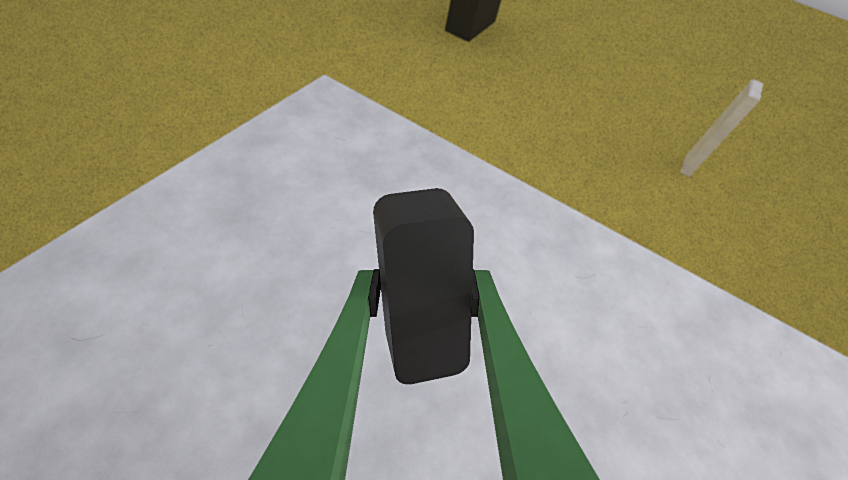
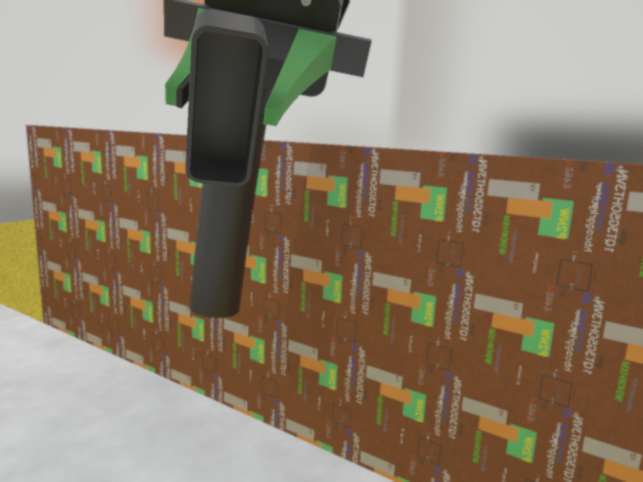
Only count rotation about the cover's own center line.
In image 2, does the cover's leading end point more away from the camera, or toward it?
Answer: toward

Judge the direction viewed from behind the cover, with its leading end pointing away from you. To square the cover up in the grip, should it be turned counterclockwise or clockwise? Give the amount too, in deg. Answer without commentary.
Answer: clockwise, 2°

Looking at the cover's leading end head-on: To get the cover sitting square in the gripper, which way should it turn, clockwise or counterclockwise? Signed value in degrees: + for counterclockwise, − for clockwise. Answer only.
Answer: +2

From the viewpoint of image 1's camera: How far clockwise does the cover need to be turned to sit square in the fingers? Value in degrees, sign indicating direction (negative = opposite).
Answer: +2

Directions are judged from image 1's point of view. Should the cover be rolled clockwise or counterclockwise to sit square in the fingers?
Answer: clockwise
